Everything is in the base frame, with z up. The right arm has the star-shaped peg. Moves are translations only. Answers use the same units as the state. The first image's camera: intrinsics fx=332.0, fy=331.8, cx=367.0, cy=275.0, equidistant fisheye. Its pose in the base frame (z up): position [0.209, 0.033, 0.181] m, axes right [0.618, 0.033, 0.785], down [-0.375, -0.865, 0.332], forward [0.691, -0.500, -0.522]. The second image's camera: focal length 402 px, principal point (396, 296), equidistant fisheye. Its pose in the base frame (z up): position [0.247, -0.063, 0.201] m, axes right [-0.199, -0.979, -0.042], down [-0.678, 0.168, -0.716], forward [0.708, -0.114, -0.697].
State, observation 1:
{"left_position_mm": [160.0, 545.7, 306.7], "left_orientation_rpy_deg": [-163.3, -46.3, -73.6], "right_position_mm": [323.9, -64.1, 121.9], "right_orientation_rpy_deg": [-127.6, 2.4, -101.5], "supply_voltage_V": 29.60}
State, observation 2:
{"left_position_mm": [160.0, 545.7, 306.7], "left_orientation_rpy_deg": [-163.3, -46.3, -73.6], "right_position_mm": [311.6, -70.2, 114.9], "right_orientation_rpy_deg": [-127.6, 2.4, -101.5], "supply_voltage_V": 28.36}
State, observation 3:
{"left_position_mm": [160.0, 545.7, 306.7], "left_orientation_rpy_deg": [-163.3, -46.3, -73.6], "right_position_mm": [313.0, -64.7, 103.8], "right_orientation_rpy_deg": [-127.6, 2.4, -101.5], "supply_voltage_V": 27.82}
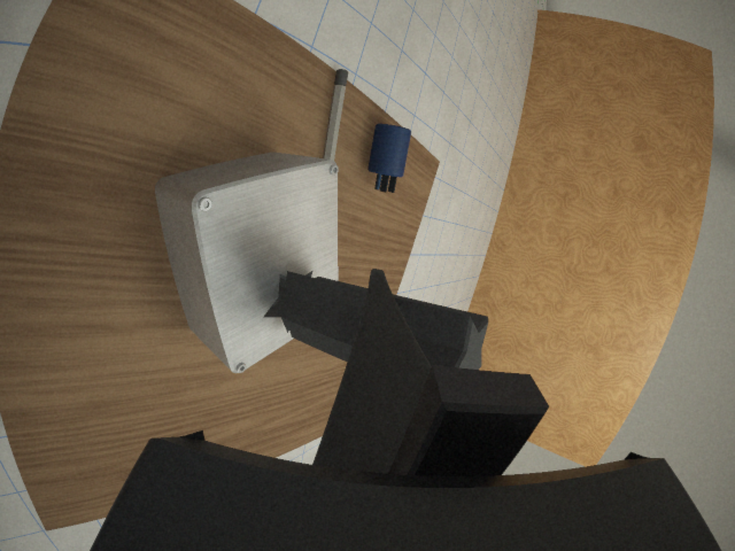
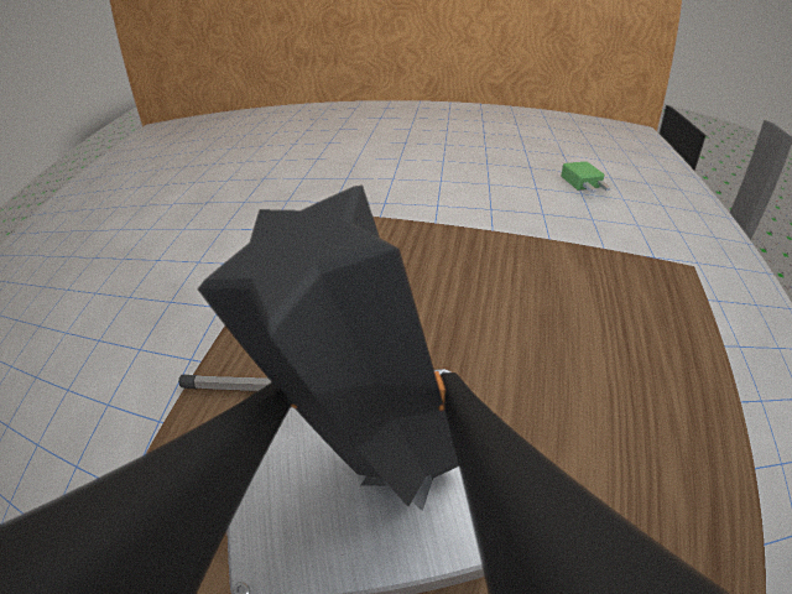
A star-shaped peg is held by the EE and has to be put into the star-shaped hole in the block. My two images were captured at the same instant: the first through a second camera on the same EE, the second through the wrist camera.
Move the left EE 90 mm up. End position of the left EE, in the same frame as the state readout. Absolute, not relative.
[160.0, 545.7, 396.7]
